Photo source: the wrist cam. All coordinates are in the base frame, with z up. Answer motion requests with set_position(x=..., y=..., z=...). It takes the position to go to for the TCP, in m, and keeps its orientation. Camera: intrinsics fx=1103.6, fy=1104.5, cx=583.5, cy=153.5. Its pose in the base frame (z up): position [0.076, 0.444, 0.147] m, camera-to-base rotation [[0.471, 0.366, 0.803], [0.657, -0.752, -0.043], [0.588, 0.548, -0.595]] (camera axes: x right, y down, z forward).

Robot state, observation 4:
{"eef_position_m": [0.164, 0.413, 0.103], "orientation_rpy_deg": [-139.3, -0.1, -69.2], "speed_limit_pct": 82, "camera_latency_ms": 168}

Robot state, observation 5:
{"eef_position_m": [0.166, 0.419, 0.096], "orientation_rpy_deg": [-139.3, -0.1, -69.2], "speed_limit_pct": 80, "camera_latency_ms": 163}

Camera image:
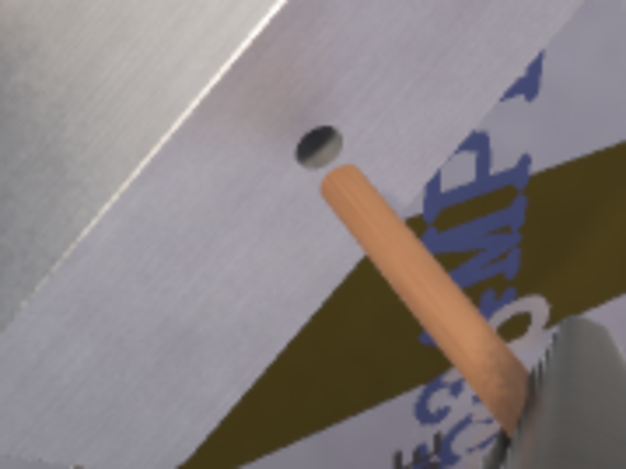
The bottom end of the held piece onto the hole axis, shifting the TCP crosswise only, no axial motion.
set_position(x=0.166, y=0.420, z=0.096)
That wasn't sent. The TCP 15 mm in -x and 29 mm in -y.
set_position(x=0.151, y=0.390, z=0.096)
